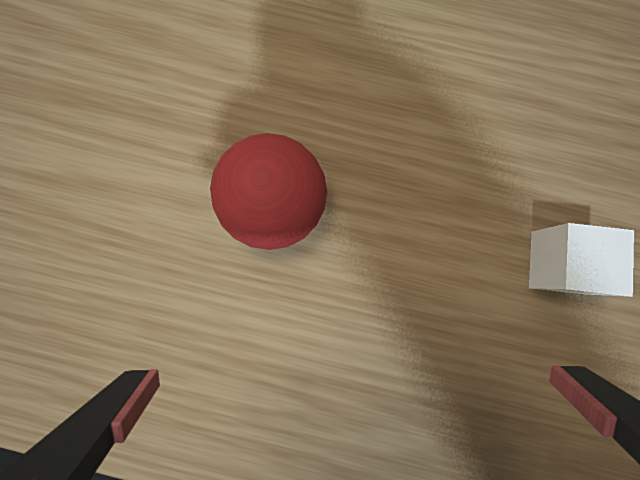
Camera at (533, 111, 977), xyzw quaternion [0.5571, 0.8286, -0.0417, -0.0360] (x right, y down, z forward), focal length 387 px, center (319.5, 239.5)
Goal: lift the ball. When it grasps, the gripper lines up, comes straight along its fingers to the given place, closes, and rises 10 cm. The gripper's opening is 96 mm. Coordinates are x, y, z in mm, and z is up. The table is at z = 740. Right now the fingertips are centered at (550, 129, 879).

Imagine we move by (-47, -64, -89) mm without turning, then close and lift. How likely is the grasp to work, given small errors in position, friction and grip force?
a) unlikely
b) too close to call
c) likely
b

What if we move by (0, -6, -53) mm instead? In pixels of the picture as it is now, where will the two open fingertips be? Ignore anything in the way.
(201, 337) and (451, 335)

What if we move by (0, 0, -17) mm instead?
(183, 362) and (513, 359)
